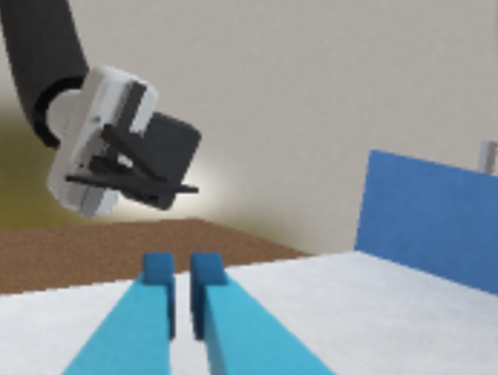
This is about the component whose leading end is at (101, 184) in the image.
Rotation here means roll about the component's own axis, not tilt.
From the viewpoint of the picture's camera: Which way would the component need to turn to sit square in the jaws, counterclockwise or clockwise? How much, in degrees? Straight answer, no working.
Clockwise, 16.0°

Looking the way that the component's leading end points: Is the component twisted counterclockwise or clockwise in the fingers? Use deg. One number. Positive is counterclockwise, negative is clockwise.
-16.0
